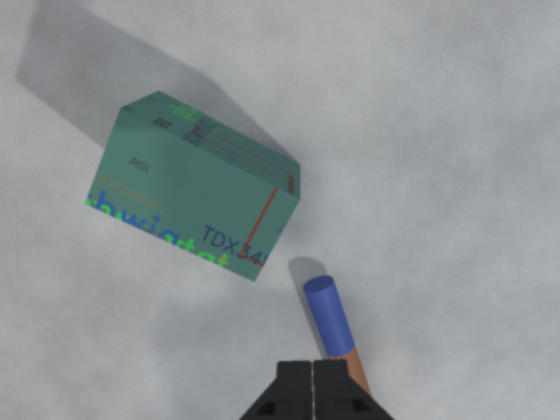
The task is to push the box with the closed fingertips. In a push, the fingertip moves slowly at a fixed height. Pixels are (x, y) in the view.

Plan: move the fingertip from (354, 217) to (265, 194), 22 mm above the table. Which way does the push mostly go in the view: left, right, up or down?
left

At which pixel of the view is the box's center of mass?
(204, 181)

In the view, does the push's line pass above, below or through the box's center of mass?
Through it

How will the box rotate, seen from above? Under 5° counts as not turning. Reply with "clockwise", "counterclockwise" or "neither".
neither
